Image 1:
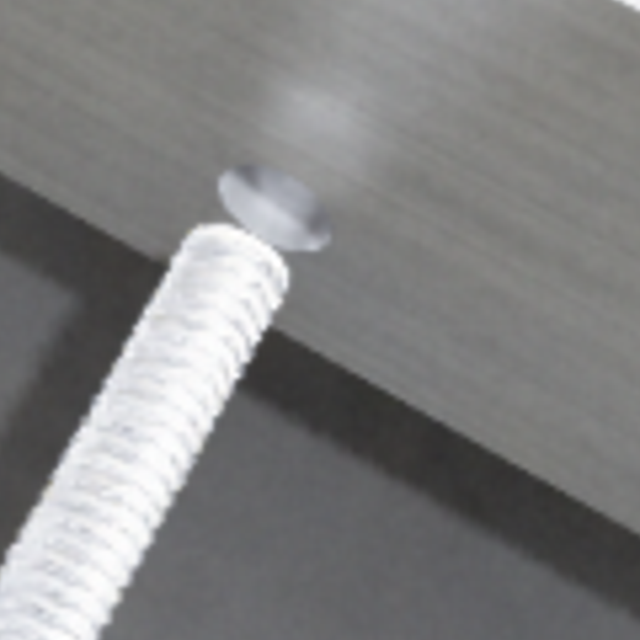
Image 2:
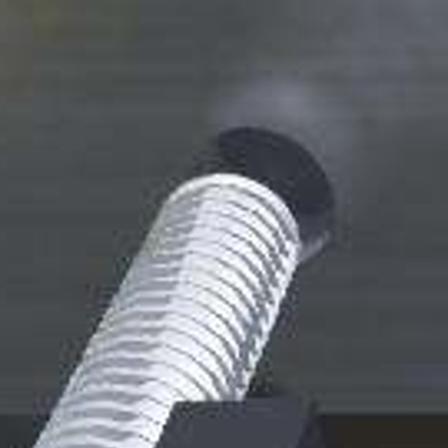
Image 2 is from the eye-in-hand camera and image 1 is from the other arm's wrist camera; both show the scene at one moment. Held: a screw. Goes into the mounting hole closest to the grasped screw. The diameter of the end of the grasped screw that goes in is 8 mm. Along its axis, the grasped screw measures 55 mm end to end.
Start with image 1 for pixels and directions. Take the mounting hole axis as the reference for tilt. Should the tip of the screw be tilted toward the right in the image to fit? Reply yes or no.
yes

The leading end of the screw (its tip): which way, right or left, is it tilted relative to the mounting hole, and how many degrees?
Left, 3°

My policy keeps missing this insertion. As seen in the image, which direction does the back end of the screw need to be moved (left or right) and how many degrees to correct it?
Left, 3 degrees
